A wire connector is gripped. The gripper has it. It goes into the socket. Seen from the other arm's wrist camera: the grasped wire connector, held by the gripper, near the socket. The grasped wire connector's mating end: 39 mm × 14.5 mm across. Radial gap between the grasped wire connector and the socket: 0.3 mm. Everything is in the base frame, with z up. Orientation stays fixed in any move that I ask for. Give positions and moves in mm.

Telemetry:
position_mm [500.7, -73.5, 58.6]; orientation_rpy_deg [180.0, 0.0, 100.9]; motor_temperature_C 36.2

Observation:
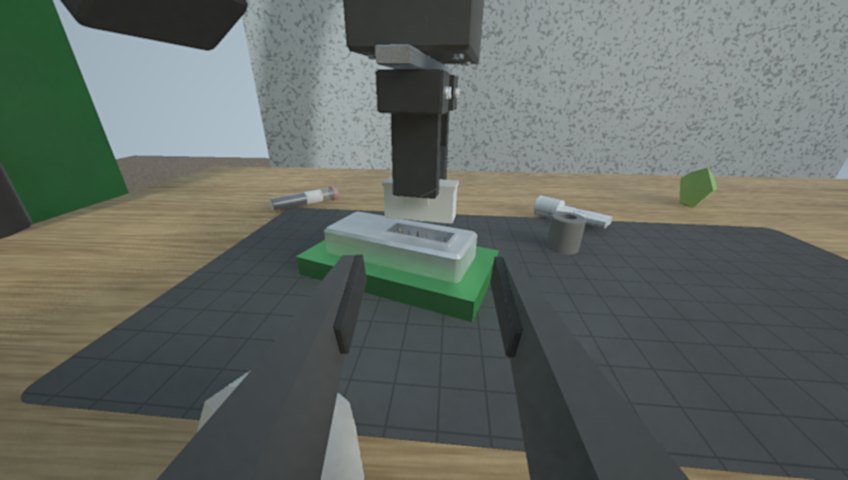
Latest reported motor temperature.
36.2 C
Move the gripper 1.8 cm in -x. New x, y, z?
[482.7, -73.5, 58.6]
